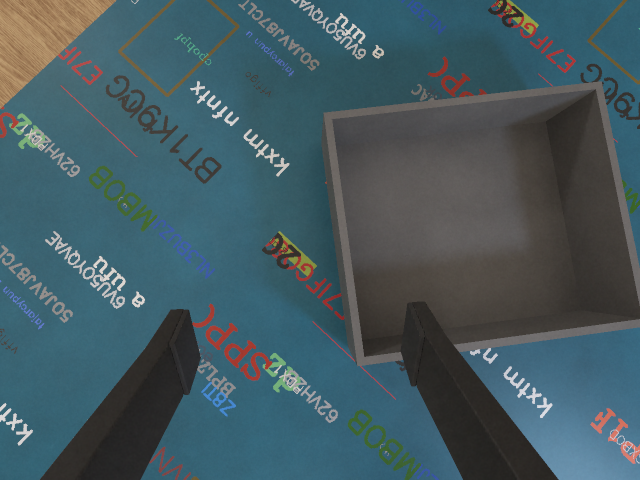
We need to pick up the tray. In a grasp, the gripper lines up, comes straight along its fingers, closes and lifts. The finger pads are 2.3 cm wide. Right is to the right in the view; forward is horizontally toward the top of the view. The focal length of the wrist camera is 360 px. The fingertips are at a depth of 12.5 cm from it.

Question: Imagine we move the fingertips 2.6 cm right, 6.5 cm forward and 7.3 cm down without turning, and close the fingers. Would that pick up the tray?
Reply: Yes

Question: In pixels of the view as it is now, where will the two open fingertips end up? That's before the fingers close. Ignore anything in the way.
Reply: [287, 194] and [414, 191]
